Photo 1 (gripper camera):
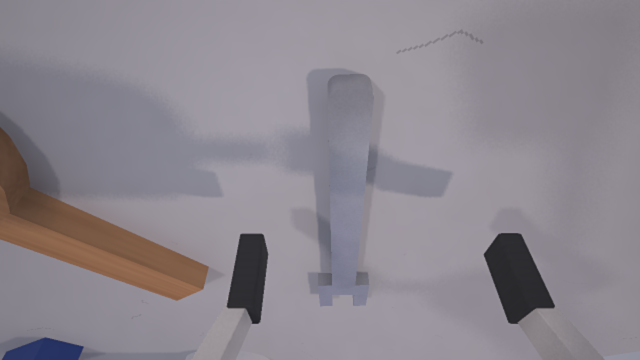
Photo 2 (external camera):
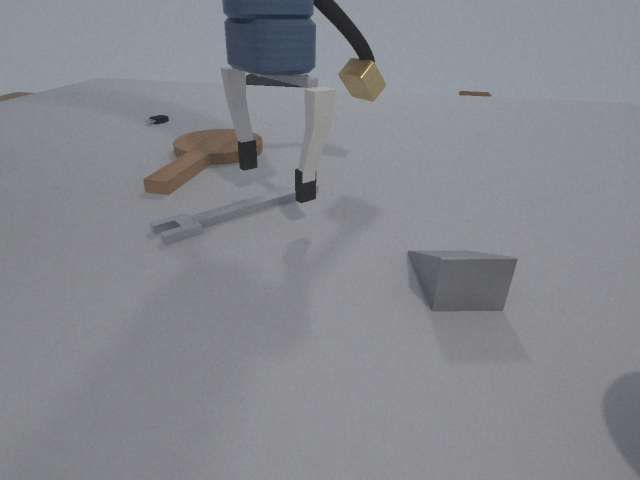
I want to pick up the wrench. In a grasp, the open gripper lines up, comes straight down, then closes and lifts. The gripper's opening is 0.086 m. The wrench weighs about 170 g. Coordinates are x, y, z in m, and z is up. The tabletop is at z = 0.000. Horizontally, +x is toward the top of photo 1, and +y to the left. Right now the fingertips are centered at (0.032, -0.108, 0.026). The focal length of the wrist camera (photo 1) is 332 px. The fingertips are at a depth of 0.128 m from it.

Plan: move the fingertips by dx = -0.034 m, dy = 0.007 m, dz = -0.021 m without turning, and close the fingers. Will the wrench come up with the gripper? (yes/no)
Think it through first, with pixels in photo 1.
Open fingertips: (265, 242) and (435, 242)
Their height above the table: 0.004 m
Way in: clear.
The fingers overlap it by 0.004 m from their tips.
Width at the pads: 0.013 m
Once gripped, the pads press on it head-on.
Weight: about 170 g
Center of mass: (344, 240), 0.001 m horizontally from the middle of where it's gripped
The pads can hold that.
Answer: yes
